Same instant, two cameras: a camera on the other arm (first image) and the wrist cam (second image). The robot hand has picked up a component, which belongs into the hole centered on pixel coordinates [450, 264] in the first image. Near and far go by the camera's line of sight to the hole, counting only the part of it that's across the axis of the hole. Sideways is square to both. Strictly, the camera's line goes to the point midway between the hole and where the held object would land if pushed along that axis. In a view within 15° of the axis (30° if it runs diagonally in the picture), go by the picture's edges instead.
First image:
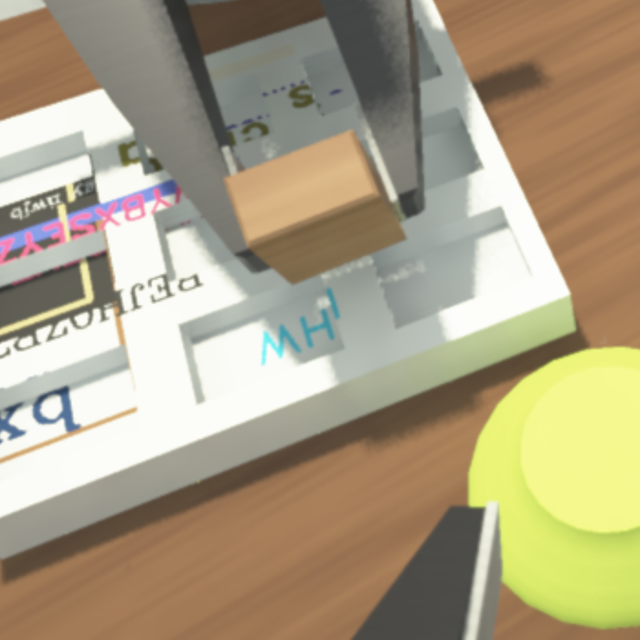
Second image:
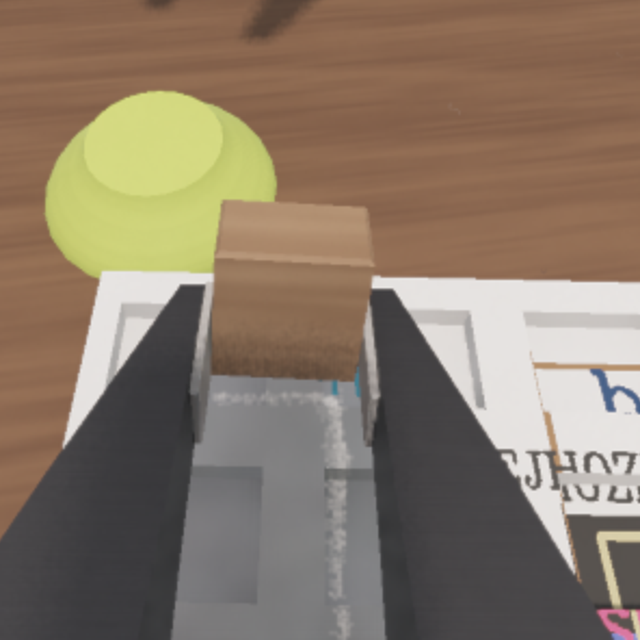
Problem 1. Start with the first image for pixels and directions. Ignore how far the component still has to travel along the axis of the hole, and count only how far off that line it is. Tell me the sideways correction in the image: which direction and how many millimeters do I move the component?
Right, 19.1 mm

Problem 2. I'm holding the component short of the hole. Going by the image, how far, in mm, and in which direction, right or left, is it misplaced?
19.1 mm, left

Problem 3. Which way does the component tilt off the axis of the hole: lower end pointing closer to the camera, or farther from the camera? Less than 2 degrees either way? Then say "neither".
farther

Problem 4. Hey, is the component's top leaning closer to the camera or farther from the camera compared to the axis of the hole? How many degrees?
16 degrees closer

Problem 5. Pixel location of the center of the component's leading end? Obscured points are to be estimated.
x=339, y=233

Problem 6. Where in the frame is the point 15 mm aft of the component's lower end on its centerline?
x=320, y=210

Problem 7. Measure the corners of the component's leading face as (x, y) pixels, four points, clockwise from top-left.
x=275, y=227, x=382, y=185, x=403, y=238, x=295, y=281

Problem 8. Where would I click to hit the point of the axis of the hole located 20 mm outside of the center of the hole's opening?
x=432, y=214

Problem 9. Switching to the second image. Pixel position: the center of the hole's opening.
x=190, y=351

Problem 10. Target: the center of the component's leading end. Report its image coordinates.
x=283, y=348

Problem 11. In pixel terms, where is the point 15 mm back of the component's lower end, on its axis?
x=289, y=289

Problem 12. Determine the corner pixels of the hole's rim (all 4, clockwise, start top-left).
x=121, y=302, x=269, y=305, x=265, y=404, x=101, y=401

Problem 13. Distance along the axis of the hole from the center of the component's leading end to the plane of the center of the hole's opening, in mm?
16.3 mm

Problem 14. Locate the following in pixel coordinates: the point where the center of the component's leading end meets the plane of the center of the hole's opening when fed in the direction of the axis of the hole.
x=282, y=384

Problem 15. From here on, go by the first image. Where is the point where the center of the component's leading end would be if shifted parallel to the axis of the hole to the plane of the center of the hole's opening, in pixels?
x=359, y=272
